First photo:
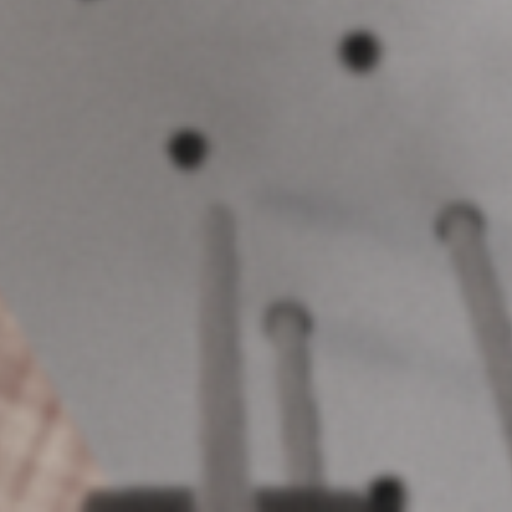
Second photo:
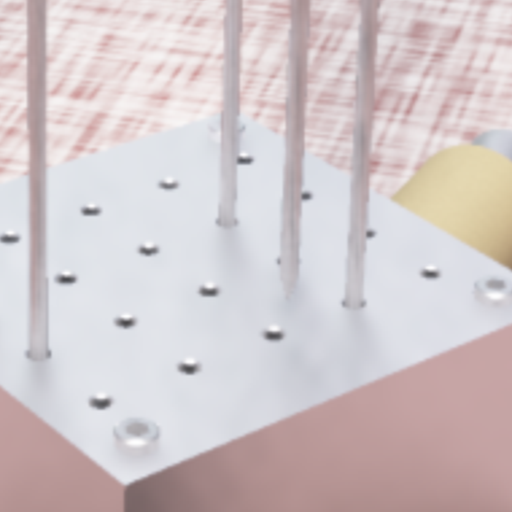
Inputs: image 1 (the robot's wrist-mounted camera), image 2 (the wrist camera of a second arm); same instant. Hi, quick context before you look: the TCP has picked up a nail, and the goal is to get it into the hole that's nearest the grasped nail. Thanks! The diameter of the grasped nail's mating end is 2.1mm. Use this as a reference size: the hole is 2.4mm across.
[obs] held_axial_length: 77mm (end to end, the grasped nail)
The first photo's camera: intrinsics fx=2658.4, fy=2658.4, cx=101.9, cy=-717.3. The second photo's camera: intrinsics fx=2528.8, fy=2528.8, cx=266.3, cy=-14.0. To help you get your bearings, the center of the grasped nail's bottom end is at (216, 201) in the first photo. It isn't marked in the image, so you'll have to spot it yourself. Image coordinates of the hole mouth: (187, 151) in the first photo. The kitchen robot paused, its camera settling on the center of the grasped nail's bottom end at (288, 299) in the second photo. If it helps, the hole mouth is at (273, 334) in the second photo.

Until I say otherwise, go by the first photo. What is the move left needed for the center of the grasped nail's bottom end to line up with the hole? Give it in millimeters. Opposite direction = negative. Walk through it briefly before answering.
Tip at (216, 201), hole at (187, 151)
Gap along the axis ≈ 3.3 mm
Pushed straight in, it lands at (214, 181)
Its miss has a component of 25.5 px right
Scale that way ≈ 17.08 px/mm
Offset = 25.5 / 17.08 = 1.5 mm
So: 1.5

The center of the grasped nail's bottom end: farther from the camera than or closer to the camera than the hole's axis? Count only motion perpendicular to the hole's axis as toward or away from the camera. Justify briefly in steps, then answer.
The first photo: tip at (216, 201), hole at (187, 151)
The second photo: tip at (288, 299), hole at (273, 334)
Let g be the gap along the axis, d the offset away from the first photo's camera, and s the offset to the right in the first photo
s ≈ 1.5 mm
In the first photo it looks 2.8 mm out along the axis: 0.31 g + 0.95 d - 0.01 s = 2.8
In the second photo it looks 3.8 mm out along the axis: 0.86 g + 0.12 d + 0.5 s = 3.8
Solving: g = 3.3 mm, d = 1.9 mm
So: farther
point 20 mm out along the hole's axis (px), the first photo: (192, 281)
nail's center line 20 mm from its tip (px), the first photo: (220, 341)
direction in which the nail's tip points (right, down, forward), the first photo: [0.03, 0.00, 1.00]
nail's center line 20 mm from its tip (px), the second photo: (295, 139)
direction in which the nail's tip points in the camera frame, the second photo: [-0.03, 0.91, 0.40]
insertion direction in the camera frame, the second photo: [-0.03, 0.92, 0.40]
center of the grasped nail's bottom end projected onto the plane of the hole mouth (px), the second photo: (286, 325)

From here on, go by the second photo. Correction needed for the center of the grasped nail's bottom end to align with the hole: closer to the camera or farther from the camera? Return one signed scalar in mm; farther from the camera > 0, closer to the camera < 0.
-1.9

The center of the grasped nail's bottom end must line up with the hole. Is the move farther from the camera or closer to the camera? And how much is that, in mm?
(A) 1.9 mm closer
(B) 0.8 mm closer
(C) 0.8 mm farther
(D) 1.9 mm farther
A

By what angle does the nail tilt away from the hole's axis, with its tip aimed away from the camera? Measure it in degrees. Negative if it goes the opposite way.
1
